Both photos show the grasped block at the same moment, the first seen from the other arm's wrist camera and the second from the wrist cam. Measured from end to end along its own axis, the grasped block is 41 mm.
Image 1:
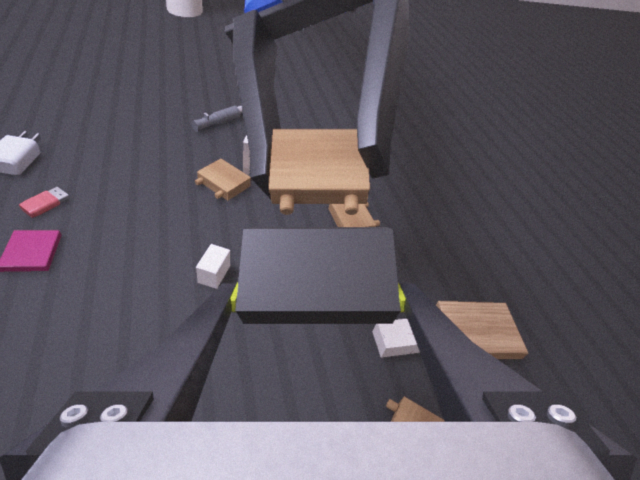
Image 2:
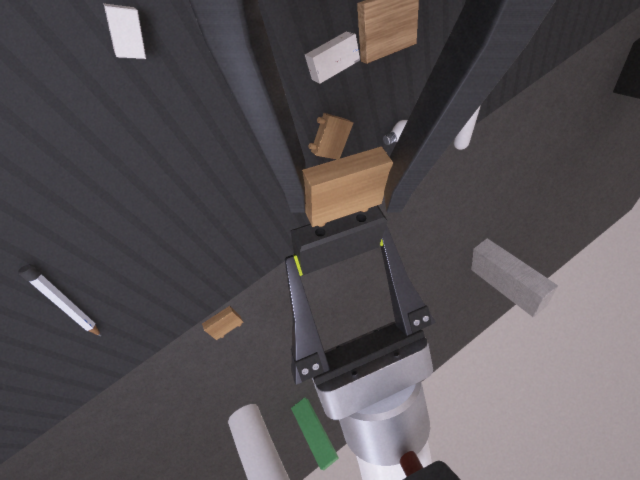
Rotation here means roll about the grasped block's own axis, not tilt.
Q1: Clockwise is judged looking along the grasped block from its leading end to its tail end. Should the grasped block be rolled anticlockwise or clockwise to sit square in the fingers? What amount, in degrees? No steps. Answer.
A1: 22 degrees anticlockwise
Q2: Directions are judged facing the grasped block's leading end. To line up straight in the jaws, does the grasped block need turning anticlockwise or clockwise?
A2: Anticlockwise
